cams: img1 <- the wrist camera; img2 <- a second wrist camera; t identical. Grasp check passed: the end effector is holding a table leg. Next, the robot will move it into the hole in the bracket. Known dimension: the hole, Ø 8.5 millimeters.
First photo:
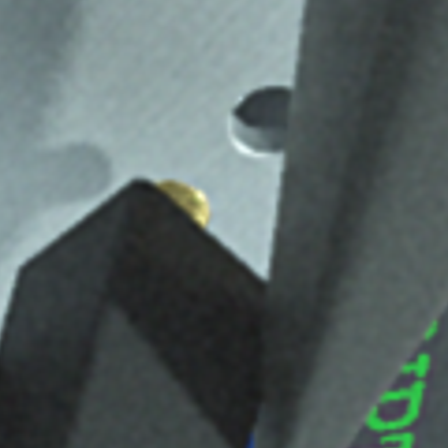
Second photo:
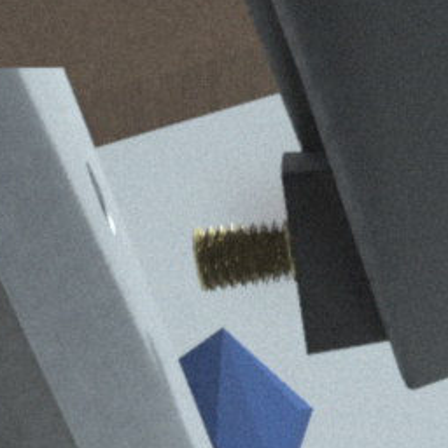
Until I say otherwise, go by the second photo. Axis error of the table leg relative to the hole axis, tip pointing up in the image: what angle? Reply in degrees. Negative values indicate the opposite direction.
10.6
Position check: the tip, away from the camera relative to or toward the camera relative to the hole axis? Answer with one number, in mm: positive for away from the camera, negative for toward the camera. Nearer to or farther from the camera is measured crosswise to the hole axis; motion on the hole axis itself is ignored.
-4
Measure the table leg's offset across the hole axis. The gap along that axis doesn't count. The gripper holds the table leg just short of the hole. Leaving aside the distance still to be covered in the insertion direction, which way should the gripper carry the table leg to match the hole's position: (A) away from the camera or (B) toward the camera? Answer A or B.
A
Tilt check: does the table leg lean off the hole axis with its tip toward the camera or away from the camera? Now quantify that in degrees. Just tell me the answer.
7.9 degrees away
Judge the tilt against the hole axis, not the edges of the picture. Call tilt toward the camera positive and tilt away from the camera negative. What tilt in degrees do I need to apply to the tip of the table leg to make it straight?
+7.9°
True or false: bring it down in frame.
False
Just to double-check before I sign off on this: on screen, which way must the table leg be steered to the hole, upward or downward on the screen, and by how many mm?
Upward, 10 mm
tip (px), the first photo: [174, 207]
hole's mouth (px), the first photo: [270, 122]
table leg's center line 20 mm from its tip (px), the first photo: [132, 353]
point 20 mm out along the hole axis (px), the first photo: [282, 263]
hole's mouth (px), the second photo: [101, 198]
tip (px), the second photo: [198, 260]
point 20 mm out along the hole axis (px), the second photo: [260, 150]
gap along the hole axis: 8 mm
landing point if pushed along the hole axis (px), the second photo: [130, 282]
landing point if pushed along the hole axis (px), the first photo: [172, 152]
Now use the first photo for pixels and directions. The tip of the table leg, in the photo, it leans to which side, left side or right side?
right
